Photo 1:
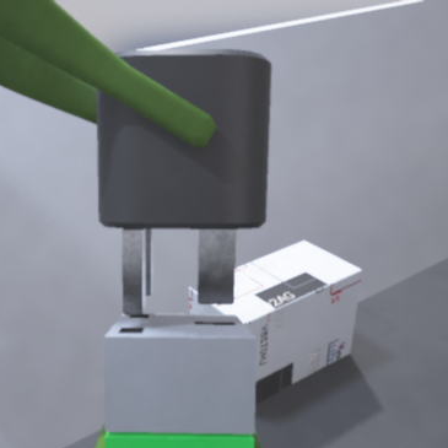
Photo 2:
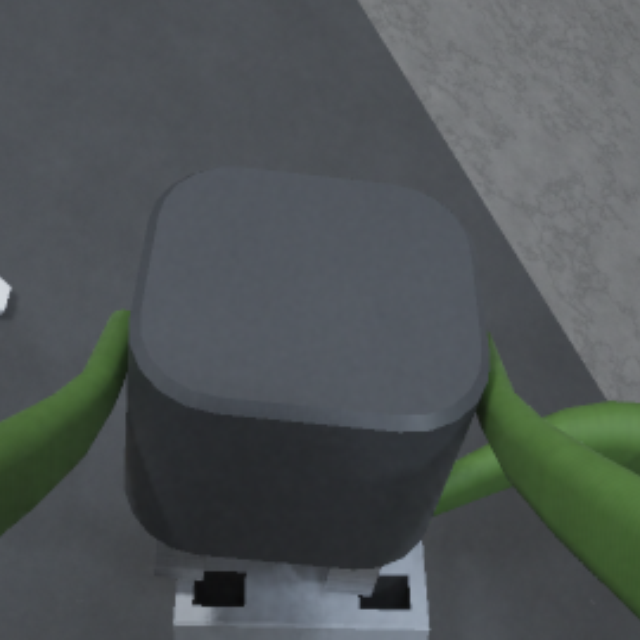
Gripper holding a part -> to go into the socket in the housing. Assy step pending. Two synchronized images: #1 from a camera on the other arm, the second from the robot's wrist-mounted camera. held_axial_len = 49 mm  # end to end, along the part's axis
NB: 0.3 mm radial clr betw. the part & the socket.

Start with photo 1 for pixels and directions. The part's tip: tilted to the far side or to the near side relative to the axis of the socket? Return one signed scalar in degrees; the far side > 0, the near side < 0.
5.2
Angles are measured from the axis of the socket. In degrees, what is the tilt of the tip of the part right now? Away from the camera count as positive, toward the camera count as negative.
+5.2°
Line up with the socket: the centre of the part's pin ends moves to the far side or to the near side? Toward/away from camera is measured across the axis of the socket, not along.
near side
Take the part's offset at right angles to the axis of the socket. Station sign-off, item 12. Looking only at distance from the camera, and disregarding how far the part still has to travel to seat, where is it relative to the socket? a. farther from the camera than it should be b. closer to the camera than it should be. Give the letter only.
a
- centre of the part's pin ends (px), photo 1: [181, 302]
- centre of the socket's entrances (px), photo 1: [179, 323]
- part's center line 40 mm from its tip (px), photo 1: [183, 116]
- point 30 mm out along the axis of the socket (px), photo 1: [181, 181]
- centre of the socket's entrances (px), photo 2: [302, 521]
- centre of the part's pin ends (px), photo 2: [267, 504]
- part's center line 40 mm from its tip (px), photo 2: [303, 329]
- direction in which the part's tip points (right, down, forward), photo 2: [-0.12, 0.76, 0.64]
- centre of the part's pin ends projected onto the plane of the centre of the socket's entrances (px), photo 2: [267, 517]
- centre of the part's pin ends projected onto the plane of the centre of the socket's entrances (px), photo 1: [181, 320]
